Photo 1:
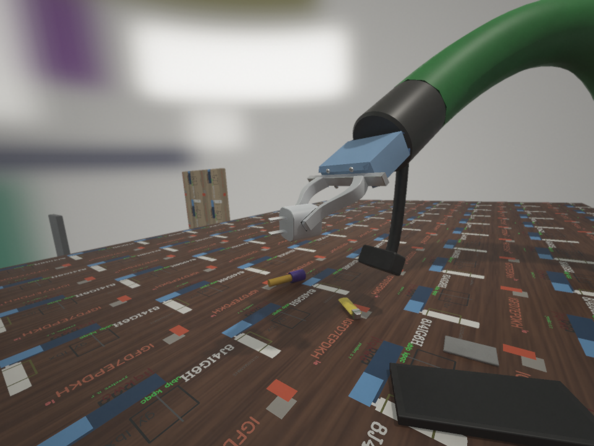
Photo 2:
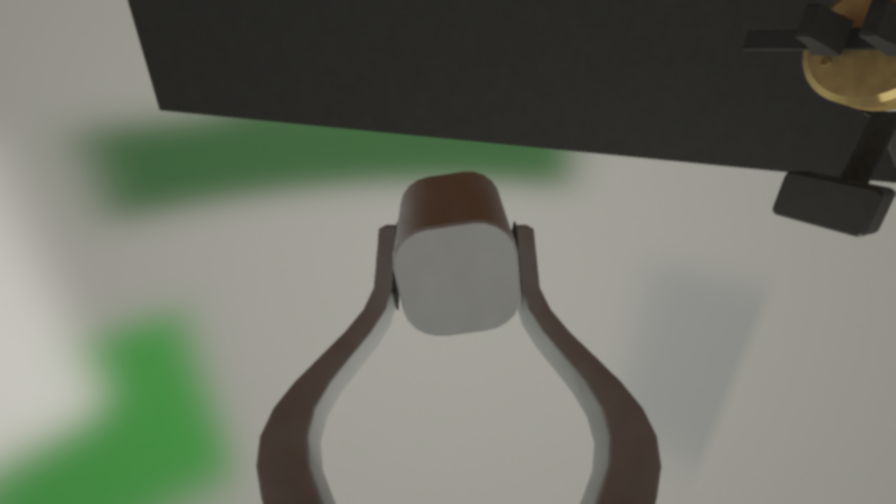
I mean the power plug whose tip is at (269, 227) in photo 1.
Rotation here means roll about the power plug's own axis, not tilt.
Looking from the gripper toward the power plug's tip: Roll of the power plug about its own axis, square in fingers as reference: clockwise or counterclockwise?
counterclockwise
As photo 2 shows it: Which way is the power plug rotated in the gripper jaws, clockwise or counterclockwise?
counterclockwise
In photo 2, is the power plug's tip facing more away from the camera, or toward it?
away
